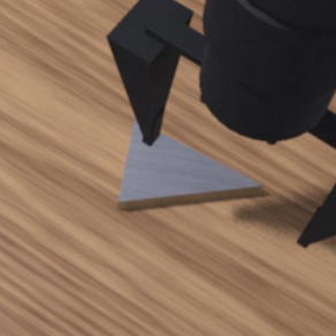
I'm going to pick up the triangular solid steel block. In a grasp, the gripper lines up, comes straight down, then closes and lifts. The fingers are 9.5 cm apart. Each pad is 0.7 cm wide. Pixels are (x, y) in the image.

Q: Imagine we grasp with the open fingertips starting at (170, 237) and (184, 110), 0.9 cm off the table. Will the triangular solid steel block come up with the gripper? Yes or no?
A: Yes
